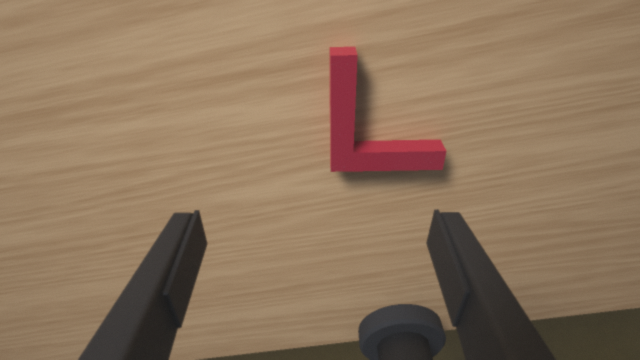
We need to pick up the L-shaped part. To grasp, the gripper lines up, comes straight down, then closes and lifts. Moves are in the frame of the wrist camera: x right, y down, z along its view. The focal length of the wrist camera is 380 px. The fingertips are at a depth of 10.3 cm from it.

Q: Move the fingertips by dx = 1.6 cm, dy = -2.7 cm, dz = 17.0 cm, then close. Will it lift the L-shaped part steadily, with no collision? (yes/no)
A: no

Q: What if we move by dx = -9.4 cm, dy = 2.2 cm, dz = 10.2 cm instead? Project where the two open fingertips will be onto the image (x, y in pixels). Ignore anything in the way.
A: (86, 244) and (200, 244)

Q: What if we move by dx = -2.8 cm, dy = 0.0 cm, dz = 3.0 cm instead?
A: (149, 216) and (323, 215)

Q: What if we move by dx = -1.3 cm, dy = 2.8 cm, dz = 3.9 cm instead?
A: (199, 289) and (363, 289)

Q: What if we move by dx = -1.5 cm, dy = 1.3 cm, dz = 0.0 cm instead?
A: (148, 274) and (374, 273)
